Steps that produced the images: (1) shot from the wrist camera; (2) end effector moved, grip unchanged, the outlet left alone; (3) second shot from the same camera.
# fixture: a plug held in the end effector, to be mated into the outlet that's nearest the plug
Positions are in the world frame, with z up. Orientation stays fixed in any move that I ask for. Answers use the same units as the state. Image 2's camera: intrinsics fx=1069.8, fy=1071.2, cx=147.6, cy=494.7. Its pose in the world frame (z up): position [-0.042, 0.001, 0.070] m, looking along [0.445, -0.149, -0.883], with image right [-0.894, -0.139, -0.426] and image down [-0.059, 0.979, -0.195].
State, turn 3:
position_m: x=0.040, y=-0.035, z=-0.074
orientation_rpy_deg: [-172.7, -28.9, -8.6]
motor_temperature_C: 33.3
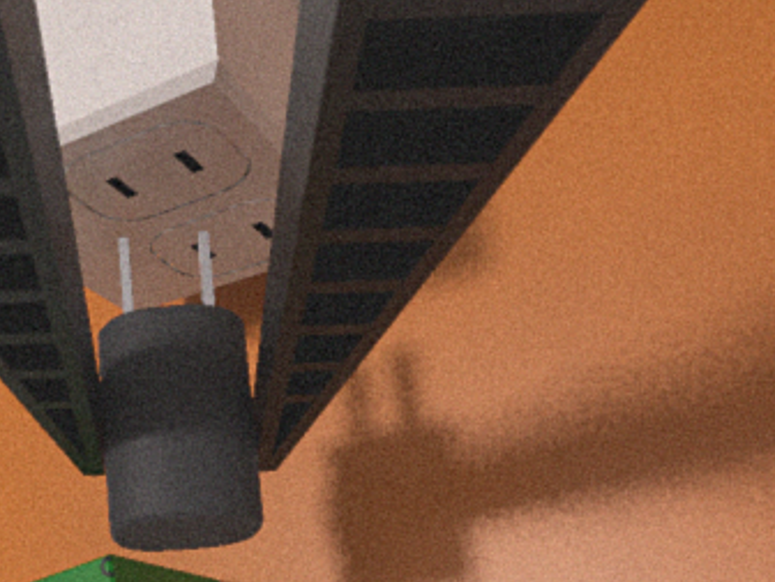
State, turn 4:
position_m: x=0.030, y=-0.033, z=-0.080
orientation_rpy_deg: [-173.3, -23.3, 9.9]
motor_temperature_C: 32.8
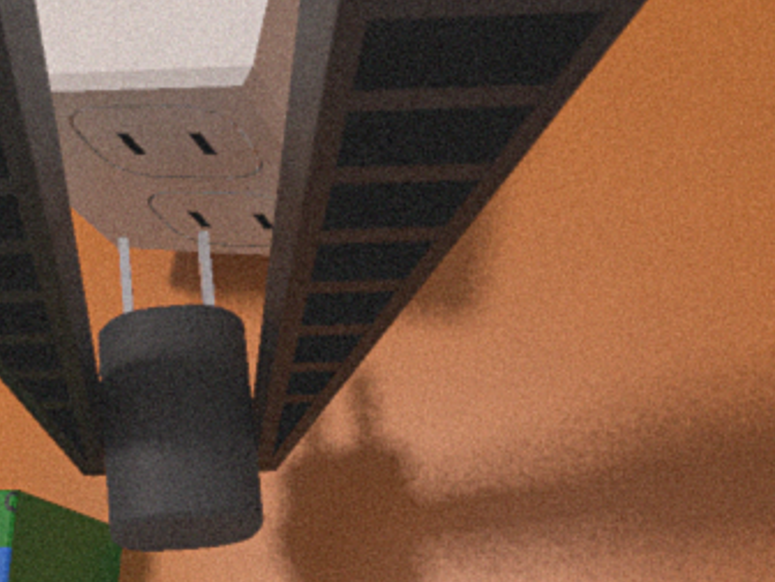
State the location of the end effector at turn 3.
x=0.040, y=-0.035, z=-0.074
